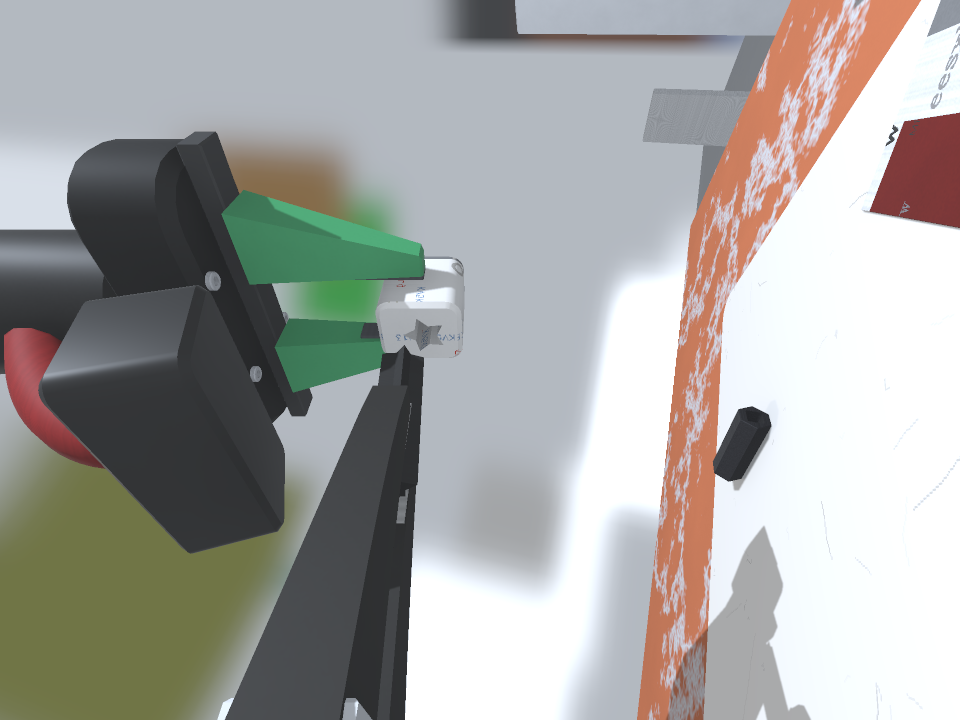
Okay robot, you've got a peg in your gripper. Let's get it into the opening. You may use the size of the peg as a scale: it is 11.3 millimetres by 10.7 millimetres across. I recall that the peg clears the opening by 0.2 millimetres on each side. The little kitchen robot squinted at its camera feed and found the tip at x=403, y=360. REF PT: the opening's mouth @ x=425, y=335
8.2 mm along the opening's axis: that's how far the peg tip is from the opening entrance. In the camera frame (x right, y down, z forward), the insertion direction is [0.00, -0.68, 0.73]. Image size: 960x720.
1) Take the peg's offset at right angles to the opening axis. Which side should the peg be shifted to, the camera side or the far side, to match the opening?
The camera side, 3.2 mm.
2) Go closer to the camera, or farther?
Closer.
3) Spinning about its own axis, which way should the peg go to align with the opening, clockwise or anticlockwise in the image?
It should go anticlockwise.
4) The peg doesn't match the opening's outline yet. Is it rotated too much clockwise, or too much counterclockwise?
It's rotated too much clockwise.
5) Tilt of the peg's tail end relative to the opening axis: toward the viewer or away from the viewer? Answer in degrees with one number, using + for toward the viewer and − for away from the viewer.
-3
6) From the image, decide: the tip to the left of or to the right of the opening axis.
Left
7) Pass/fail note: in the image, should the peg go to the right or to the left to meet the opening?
To the right
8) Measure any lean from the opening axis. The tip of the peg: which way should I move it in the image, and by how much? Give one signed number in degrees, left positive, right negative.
-3°
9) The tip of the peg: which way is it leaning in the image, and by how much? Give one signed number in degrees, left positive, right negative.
3°
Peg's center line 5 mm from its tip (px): x=401, y=373
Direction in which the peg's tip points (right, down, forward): [-0.05, -0.72, 0.69]
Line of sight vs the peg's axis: 46 degrees
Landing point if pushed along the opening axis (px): x=406, y=340
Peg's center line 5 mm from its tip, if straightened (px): x=400, y=372
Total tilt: 4 degrees
